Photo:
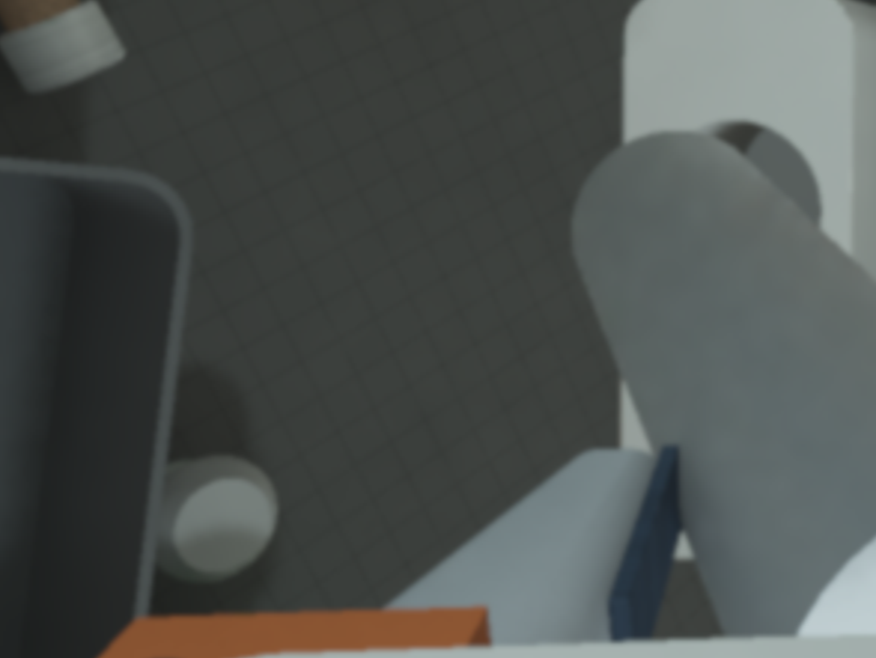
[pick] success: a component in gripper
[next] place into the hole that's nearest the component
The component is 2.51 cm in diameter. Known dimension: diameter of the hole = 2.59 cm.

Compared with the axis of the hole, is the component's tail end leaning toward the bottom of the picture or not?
Yes

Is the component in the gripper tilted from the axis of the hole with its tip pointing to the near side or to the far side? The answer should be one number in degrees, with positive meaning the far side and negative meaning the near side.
25

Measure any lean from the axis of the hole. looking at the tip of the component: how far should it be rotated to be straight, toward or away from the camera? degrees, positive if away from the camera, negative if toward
-25°

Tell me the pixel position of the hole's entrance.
(734, 209)

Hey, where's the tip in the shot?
(673, 228)

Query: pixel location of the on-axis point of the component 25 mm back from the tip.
(714, 287)

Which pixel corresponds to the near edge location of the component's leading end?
(764, 186)

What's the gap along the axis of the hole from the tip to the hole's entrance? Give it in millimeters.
27.1 mm

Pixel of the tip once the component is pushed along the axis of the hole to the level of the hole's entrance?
(734, 209)
